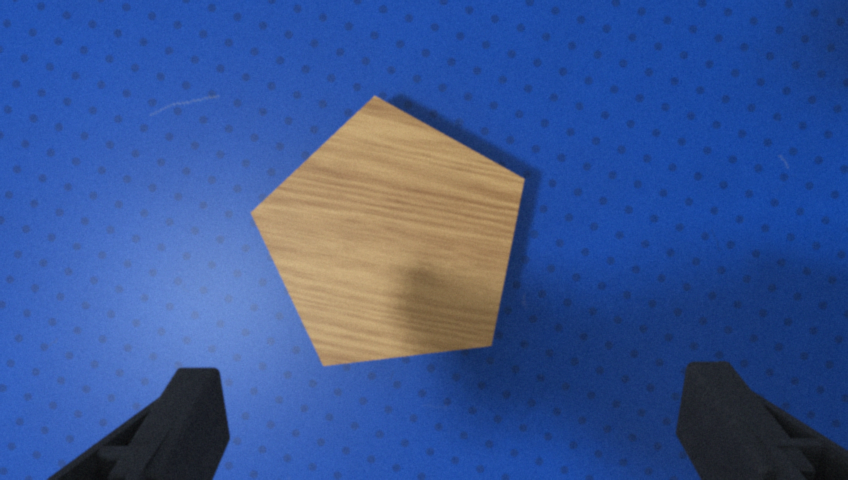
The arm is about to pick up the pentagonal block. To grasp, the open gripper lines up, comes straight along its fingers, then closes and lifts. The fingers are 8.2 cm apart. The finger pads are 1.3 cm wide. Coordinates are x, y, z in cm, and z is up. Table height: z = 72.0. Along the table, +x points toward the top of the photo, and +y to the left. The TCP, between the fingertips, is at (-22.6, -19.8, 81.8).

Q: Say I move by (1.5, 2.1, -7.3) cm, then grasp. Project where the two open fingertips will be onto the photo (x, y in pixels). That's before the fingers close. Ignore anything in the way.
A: (234, 283) and (511, 279)

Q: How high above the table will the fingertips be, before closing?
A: 2.4 cm

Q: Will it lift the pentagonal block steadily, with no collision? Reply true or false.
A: false
